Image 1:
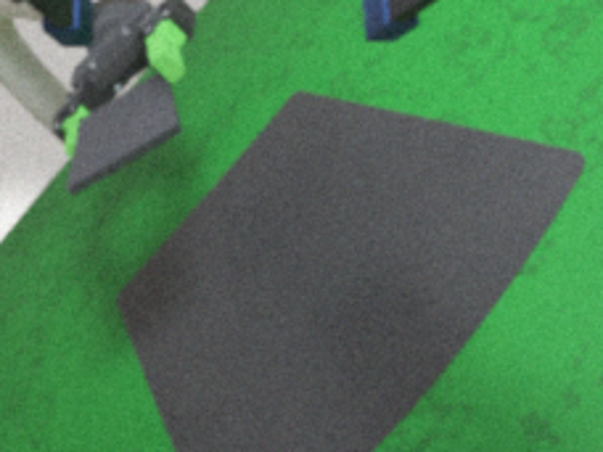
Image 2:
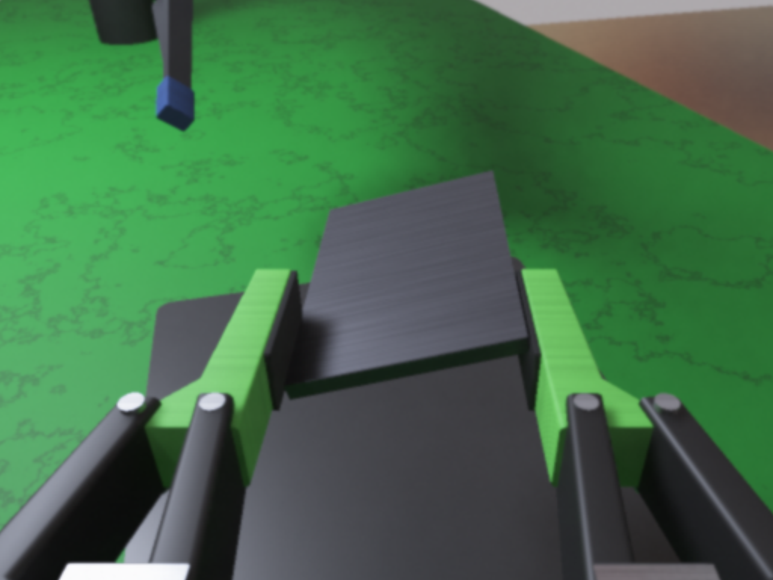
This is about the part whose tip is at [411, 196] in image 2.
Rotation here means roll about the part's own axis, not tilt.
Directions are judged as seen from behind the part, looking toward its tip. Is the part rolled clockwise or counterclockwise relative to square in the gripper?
Counterclockwise
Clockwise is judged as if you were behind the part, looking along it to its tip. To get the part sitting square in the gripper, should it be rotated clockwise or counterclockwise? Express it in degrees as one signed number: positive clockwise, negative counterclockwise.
+15
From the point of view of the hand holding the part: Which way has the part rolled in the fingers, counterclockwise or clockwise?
Counterclockwise
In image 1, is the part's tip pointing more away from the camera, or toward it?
Toward
